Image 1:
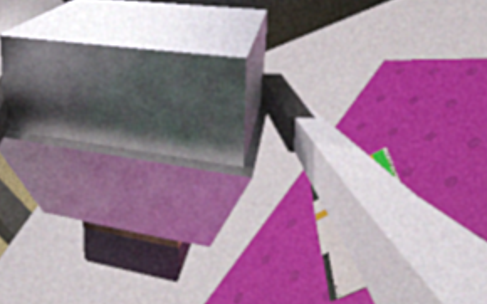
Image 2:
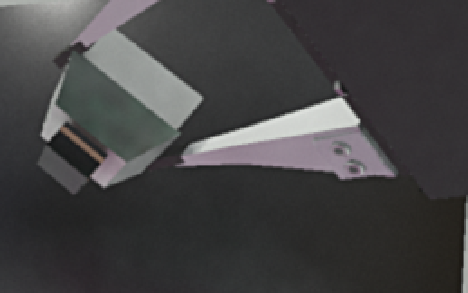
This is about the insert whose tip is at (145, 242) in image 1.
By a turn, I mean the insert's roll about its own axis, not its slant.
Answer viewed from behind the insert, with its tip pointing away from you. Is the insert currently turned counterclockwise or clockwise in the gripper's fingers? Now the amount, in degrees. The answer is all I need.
18 degrees clockwise
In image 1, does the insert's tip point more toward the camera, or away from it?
Away
